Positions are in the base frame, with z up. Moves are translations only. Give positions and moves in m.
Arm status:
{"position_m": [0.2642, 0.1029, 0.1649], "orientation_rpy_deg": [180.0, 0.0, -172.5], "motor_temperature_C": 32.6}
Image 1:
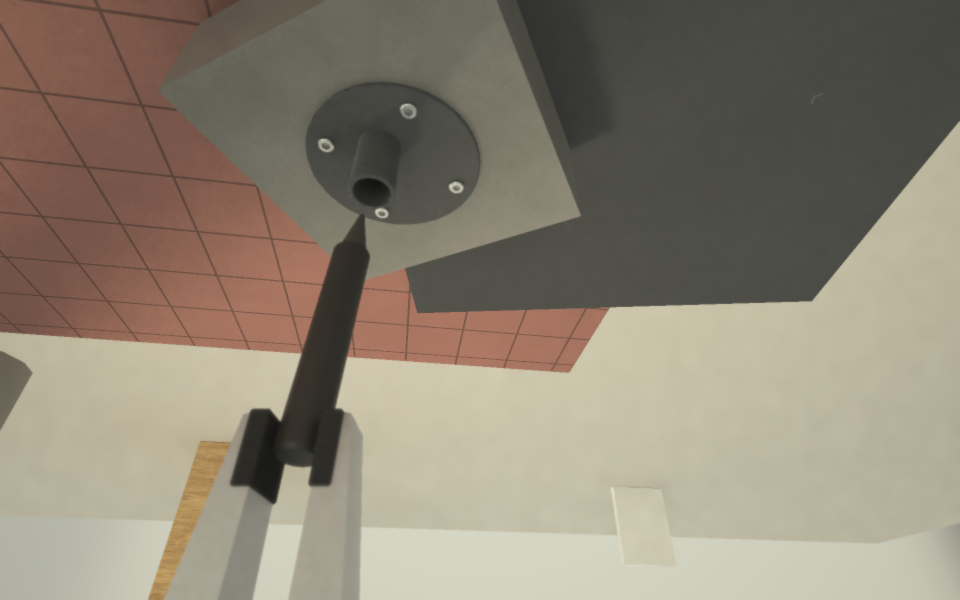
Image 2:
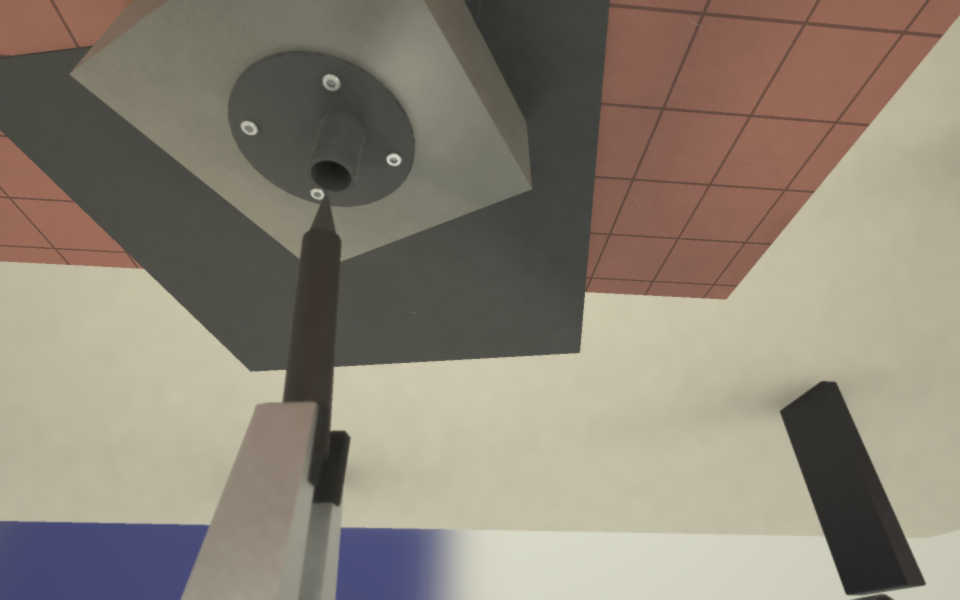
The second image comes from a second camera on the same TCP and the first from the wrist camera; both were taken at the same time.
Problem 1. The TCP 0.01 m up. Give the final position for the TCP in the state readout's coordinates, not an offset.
[0.2642, 0.1029, 0.1749]
